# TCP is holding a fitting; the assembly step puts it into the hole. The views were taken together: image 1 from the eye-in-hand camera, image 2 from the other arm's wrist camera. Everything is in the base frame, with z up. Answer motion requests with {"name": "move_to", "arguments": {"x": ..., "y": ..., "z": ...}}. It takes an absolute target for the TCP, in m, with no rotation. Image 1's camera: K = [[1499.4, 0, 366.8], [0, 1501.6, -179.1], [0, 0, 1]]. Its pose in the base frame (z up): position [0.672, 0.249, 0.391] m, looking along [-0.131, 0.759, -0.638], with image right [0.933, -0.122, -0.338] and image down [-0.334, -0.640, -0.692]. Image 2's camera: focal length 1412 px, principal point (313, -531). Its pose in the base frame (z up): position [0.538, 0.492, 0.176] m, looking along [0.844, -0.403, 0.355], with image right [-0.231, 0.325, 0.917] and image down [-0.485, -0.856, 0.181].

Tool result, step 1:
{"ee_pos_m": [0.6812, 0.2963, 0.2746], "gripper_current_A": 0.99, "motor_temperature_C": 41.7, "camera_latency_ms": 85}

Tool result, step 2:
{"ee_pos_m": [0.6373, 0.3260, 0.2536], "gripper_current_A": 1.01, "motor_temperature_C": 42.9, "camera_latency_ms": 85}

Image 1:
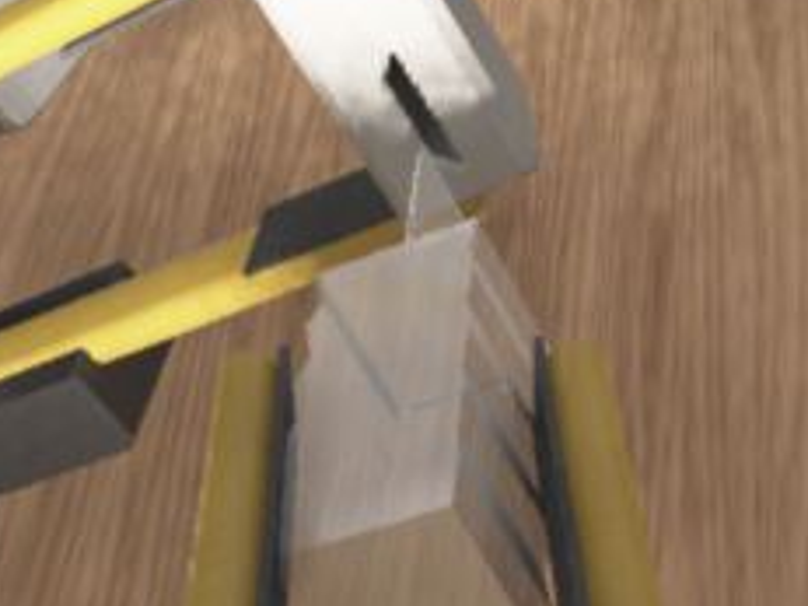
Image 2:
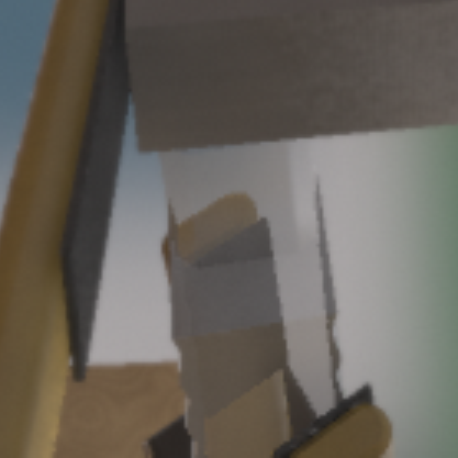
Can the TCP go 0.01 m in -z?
{"name": "move_to", "arguments": {"x": 0.6373, "y": 0.3260, "z": 0.2436}}
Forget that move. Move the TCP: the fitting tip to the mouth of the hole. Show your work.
Now at [0.6373, 0.3260, 0.2536]
Move by [-0.0011, 0.0133, 0.0015]
x: 0.6373 - 0.0011 = 0.6362
y: 0.3260 + 0.0133 = 0.3393
z: 0.2536 + 0.0015 = 0.2551
Answer: {"name": "move_to", "arguments": {"x": 0.6362, "y": 0.3393, "z": 0.2551}}
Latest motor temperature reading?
42.9 C
